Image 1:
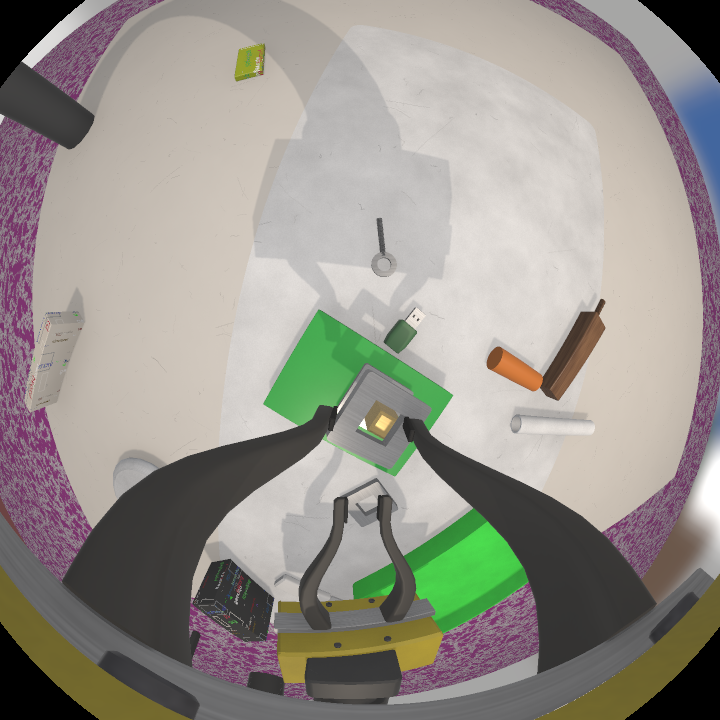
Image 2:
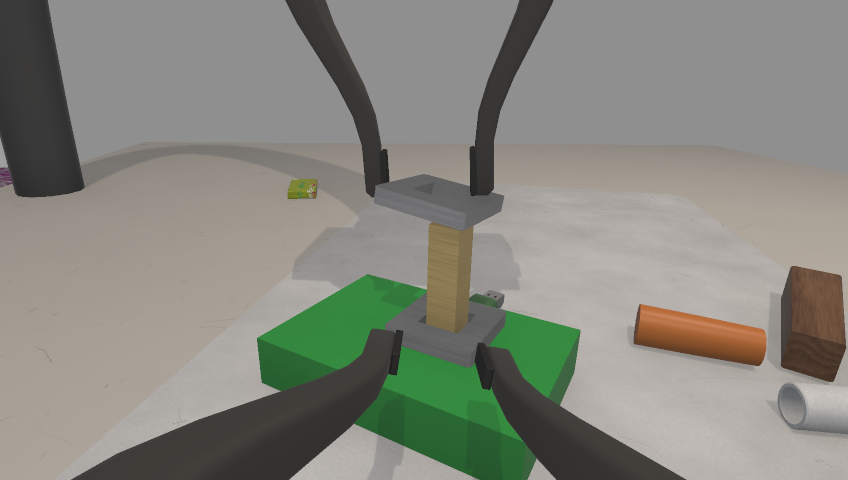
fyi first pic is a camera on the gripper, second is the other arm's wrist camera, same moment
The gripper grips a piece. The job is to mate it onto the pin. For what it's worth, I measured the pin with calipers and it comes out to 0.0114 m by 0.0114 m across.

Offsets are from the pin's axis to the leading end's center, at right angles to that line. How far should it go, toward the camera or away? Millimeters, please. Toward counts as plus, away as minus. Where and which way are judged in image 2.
+5 mm
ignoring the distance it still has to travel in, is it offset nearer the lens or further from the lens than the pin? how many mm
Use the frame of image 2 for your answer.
further from the lens, 5 mm
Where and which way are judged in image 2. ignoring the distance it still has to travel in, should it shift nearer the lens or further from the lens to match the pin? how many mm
nearer the lens, 5 mm
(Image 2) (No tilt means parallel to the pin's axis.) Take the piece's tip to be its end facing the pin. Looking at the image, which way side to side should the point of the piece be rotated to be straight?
Right
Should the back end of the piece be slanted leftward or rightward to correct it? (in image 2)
It should be slanted leftward.
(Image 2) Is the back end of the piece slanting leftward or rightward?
It slants rightward.
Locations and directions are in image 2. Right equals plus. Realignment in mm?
4 mm
